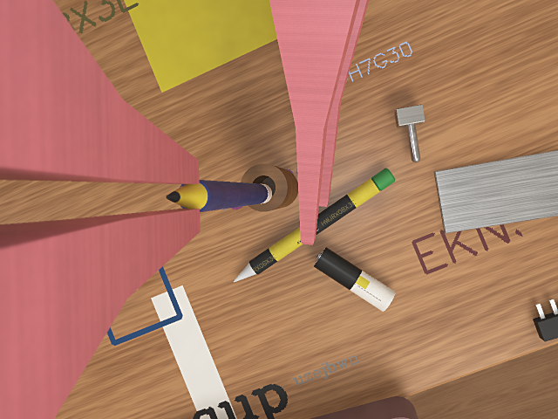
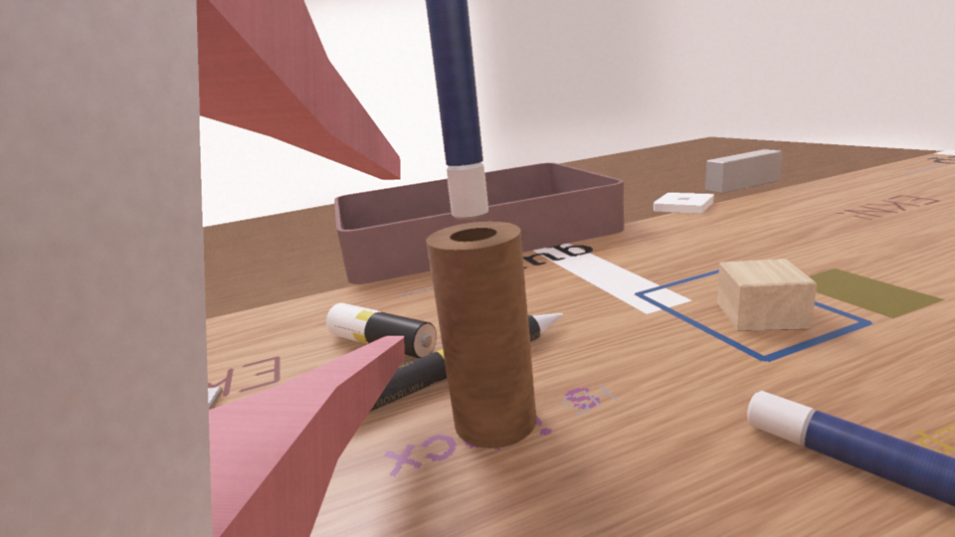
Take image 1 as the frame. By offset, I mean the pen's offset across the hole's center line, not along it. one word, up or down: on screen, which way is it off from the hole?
down

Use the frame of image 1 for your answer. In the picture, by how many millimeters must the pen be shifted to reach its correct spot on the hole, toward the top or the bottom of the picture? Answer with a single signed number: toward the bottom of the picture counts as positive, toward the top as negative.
-3.1 mm
